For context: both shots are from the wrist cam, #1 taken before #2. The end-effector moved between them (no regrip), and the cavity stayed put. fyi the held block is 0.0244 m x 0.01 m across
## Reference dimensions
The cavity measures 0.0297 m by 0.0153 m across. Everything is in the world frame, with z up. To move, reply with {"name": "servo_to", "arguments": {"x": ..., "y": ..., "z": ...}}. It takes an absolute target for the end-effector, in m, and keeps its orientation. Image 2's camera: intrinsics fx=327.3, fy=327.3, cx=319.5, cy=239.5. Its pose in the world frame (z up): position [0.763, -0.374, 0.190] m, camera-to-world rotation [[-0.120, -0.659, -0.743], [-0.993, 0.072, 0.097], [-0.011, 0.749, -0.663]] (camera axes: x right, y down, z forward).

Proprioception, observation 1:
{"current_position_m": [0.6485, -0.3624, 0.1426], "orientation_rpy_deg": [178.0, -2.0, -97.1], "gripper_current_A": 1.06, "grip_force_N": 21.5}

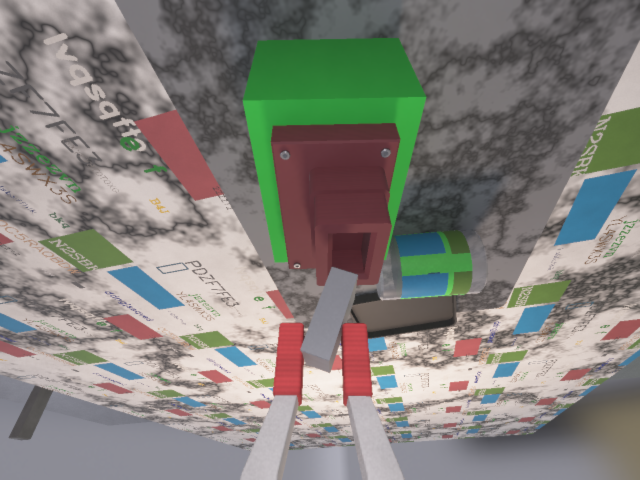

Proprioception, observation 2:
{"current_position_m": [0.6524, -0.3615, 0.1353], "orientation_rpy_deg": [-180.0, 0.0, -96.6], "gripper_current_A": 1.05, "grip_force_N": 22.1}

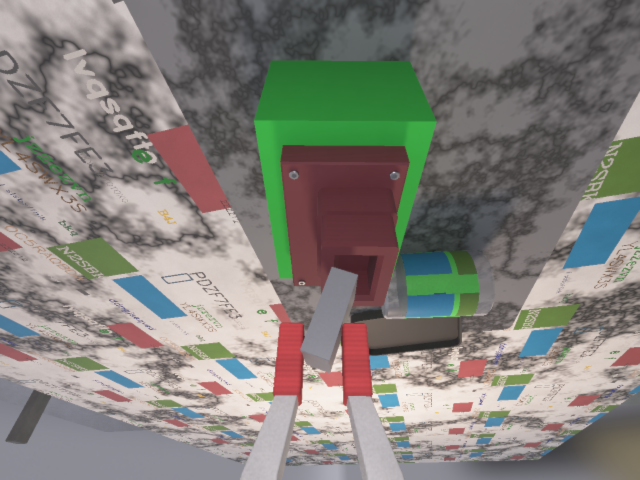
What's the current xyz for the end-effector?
[0.6524, -0.3615, 0.1353]

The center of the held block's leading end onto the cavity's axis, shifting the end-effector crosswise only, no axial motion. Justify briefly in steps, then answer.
Now at [0.6524, -0.3615, 0.1353]
Move by [-0.0075, -0.0047, 0.0000]
x: 0.6524 - 0.0075 = 0.6449
y: -0.3615 - 0.0047 = -0.3662
z: 0.1353 + 0.0000 = 0.1353
=> {"name": "servo_to", "arguments": {"x": 0.6449, "y": -0.3662, "z": 0.1353}}

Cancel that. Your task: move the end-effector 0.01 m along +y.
{"name": "servo_to", "arguments": {"x": 0.6524, "y": -0.3515, "z": 0.1353}}
